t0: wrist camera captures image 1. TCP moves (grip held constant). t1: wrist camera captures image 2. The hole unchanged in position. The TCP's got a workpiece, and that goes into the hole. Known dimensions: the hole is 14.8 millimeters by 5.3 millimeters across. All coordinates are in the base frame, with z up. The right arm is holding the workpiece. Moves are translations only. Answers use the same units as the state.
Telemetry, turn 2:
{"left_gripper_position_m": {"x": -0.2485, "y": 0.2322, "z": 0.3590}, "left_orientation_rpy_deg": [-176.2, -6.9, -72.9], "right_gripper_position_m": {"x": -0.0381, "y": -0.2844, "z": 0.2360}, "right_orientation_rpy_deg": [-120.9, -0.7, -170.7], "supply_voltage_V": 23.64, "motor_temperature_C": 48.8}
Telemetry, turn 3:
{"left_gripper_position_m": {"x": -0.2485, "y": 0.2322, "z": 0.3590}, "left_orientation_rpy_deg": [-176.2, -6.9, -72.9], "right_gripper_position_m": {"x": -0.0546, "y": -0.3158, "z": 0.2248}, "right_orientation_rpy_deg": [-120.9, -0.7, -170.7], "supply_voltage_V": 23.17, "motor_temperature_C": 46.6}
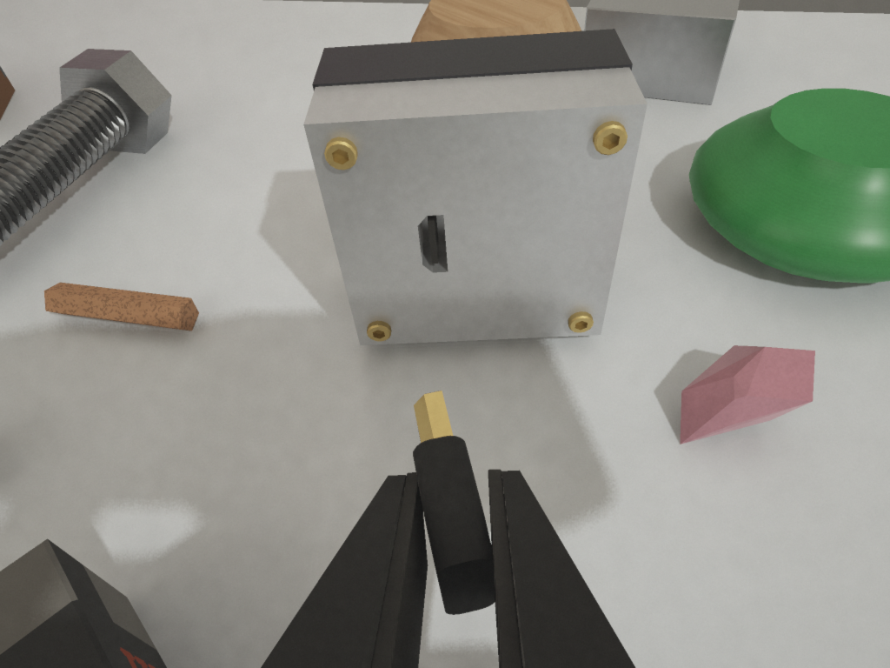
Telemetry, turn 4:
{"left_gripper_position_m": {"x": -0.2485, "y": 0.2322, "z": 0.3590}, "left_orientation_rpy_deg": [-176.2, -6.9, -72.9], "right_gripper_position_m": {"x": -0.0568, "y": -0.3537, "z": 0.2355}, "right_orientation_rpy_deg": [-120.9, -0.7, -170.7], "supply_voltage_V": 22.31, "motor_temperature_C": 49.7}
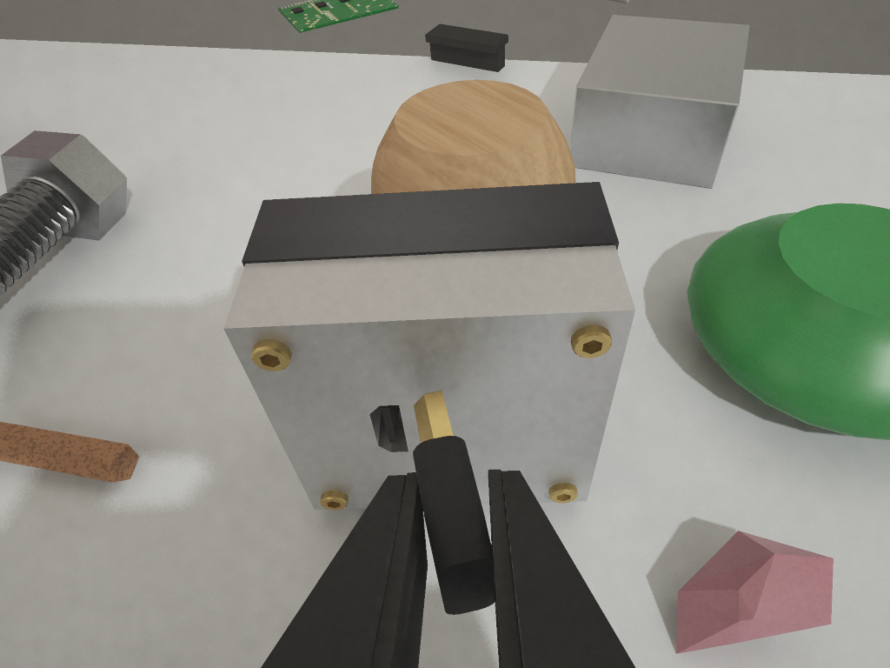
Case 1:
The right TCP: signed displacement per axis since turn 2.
{"x": -0.0187, "y": -0.0693, "z": -0.0005}
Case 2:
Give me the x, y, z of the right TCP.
{"x": -0.0568, "y": -0.3537, "z": 0.2355}
